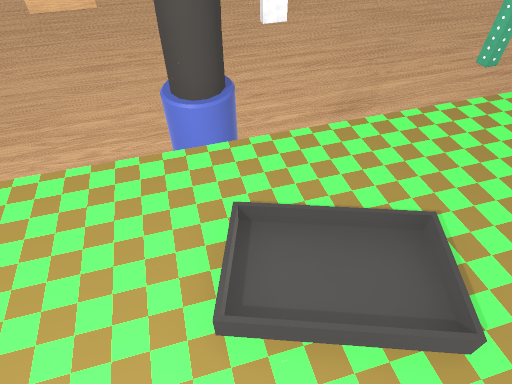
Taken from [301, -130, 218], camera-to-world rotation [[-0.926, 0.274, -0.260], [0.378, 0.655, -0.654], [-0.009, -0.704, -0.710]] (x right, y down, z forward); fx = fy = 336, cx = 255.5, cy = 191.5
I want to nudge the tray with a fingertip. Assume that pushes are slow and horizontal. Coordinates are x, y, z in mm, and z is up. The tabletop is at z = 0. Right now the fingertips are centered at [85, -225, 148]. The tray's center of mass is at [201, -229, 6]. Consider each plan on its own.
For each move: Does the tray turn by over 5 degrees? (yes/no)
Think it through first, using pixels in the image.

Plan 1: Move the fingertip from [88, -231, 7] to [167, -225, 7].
Center of mass: [335, 271]
Path: [455, 220] to [378, 259]
Looking along the push, its line passes 7 mm left of the center of mass.
The fingertip meets that side 31° from head-on, so it slides along it, and the force ends up near the center of mass.
Answer: no

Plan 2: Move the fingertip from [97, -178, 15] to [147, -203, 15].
Center of mass: [335, 271]
Path: [509, 273] to [425, 268]
Looking along the push, its line passes 1 mm right of the center of mass.
That leaves almost no lever to turn it.
Answer: no
